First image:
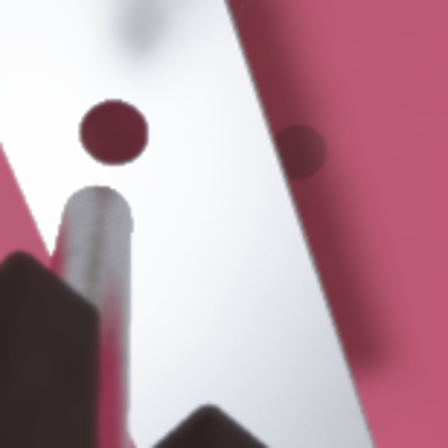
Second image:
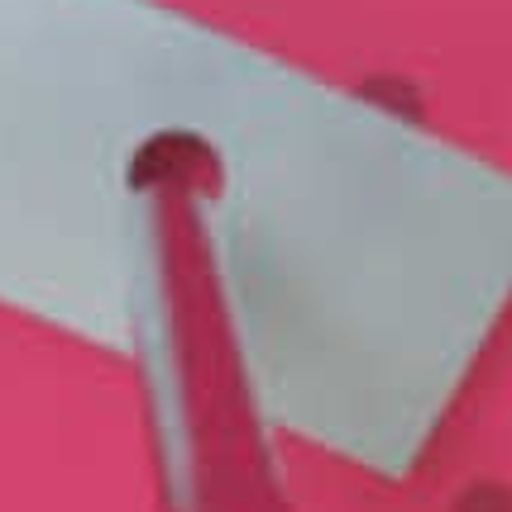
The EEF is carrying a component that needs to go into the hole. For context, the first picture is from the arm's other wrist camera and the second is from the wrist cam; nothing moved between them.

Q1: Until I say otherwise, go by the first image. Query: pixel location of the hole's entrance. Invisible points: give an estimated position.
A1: (113, 133)

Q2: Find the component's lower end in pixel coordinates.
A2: (97, 217)

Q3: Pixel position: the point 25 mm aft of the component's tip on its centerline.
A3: (89, 277)

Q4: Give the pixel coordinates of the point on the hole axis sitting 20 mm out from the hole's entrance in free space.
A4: (105, 200)

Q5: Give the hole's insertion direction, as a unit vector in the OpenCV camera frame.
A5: [0.05, -0.53, 0.85]

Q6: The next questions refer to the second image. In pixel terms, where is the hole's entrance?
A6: (176, 176)

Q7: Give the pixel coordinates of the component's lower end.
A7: (165, 221)

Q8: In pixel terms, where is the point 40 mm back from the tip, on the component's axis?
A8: (216, 474)

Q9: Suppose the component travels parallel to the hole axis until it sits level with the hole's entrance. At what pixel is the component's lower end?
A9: (177, 165)

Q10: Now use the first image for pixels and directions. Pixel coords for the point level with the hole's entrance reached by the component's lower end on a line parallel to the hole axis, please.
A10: (107, 138)

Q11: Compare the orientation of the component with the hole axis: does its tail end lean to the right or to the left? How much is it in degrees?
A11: 0°

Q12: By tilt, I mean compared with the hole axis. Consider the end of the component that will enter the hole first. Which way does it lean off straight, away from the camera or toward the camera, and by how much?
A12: Away from the camera, 12°

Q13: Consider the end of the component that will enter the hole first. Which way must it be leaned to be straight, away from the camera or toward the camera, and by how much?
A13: Toward the camera, 12°
